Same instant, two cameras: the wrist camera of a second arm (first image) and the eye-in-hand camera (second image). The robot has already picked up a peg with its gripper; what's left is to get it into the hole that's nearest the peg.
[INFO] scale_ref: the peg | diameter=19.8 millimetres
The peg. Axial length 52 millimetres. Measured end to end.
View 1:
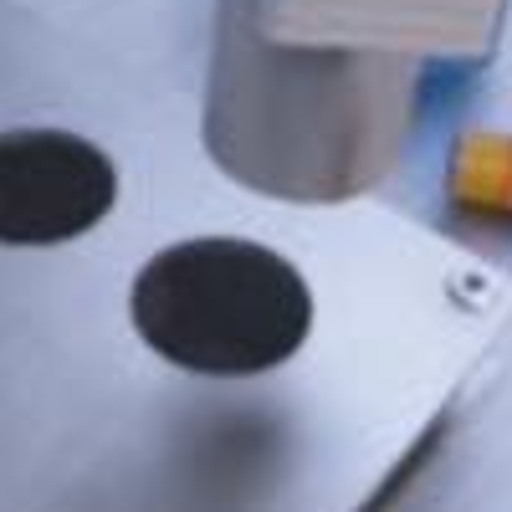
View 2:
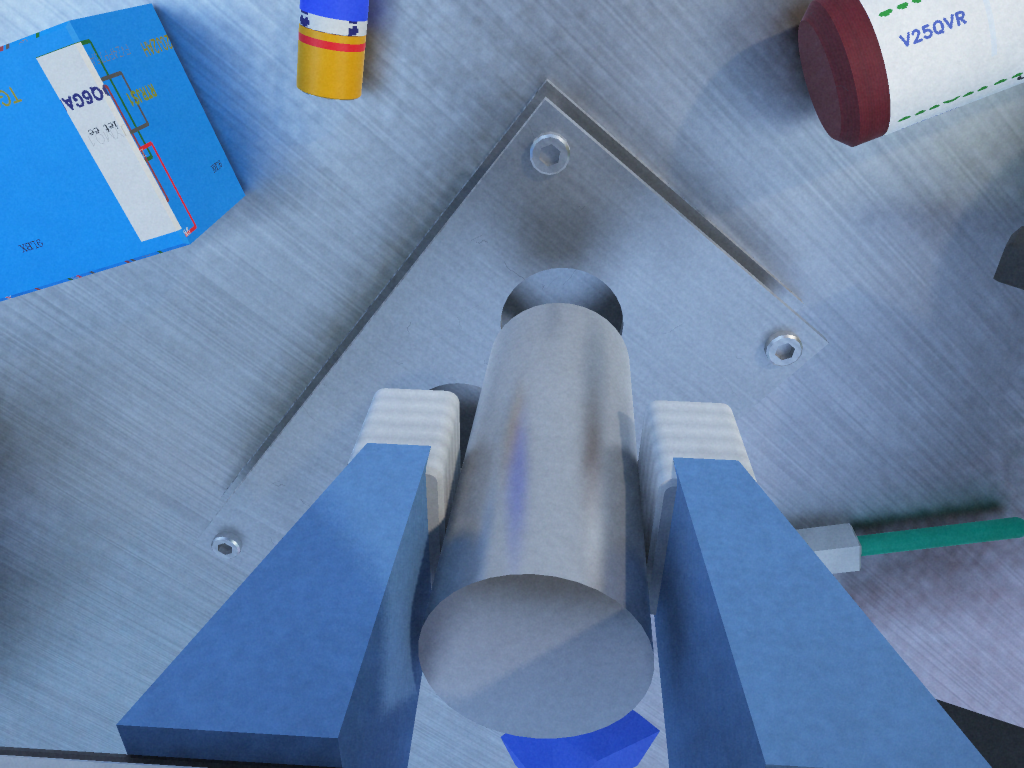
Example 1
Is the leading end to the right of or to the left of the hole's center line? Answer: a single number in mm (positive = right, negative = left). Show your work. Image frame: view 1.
Leading end at (299, 137), hole at (222, 302)
Gap along the axis ≈ 25.0 mm
Pushed straight in, it lands at (273, 300)
Its miss has a component of 50.2 px right
Scale that way ≈ 8.77 px/mm
Offset = 50.2 / 8.77 = 5.7 mm
Final answer: +5.7

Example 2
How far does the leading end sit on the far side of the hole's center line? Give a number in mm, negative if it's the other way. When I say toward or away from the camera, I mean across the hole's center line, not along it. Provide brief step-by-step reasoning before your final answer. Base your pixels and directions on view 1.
View 1: leading end at (299, 137), hole at (222, 302)
View 2: leading end at (559, 367), hole at (561, 325)
Let g be the gap along the axis, d the offset away from view 1's camera, and s the offset to the right in view 1
s ≈ 5.7 mm
In view 1 it looks 17.3 mm out along the axis: 0.65 g + 0.76 d - 0.02 s = 17.3
In view 2 it looks -0.4 mm across the axis (right is positive): -0.98 d + 0.18 s = -0.4
Solving: g = 25.1 mm, d = 1.5 mm
Final answer: +1.5

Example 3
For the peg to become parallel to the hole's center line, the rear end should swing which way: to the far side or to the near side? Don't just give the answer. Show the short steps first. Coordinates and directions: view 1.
If it were straight, the peg would be seen about 49° from end-on
It's seen about 51° from end-on
Its rear end leans 51 - 49 = 2° to the far side, so its leading end points to the near side
Final answer: near side

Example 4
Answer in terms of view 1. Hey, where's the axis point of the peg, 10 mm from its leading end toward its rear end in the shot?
(313, 57)

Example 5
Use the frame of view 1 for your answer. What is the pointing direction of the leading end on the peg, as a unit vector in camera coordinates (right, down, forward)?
[-0.07, 0.68, 0.73]

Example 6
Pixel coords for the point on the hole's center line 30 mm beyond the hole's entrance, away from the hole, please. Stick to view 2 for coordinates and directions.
(562, 421)

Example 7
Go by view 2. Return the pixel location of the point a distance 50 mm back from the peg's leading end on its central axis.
(536, 643)

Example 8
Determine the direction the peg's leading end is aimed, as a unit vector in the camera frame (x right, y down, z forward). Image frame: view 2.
[0.09, -0.50, 0.86]

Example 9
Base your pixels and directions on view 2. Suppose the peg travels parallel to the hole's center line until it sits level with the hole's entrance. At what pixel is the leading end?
(559, 293)

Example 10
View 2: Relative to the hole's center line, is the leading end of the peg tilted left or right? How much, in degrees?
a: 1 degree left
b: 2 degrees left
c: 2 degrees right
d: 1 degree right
c

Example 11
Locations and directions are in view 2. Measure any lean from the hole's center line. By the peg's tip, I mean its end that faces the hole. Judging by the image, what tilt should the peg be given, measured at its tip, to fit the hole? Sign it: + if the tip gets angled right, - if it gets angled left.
-2°
